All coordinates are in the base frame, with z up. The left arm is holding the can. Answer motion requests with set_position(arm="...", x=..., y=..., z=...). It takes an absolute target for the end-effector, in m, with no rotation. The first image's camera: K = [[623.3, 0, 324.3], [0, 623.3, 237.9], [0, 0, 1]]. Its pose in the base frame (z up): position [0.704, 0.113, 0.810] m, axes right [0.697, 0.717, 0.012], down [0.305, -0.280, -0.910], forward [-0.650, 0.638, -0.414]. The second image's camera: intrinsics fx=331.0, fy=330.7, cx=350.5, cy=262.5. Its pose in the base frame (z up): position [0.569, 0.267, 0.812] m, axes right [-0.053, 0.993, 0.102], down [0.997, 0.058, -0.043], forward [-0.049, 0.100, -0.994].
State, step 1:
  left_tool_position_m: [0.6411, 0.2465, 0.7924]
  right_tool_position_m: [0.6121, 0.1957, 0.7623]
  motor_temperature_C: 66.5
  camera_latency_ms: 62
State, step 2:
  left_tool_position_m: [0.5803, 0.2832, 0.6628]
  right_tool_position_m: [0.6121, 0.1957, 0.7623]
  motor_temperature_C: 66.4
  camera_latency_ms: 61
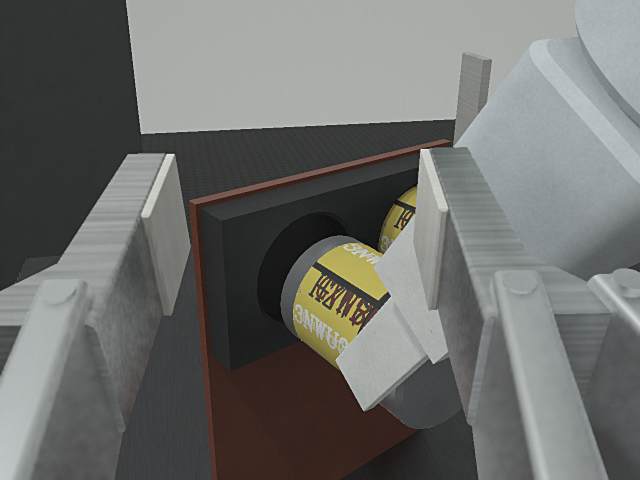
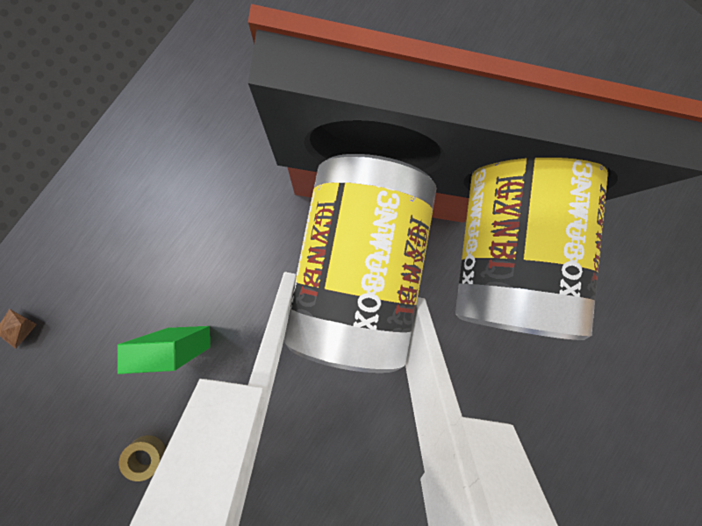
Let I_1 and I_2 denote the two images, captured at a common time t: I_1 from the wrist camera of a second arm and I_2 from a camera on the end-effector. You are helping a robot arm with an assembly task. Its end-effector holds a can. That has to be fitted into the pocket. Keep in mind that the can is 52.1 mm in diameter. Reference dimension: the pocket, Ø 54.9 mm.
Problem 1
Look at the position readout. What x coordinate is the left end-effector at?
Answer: 0.5803
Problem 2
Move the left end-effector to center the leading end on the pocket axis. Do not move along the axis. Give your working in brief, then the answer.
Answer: Now at [0.5803, 0.2832, 0.6628]
Move by [-0.0003, -0.0036, 0.0058]
x: 0.5803 - 0.0003 = 0.5800
y: 0.2832 - 0.0036 = 0.2796
z: 0.6628 + 0.0058 = 0.6686
Answer: set_position(arm="left", x=0.5800, y=0.2796, z=0.6686)
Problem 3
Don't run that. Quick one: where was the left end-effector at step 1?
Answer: [0.6411, 0.2465, 0.7924]
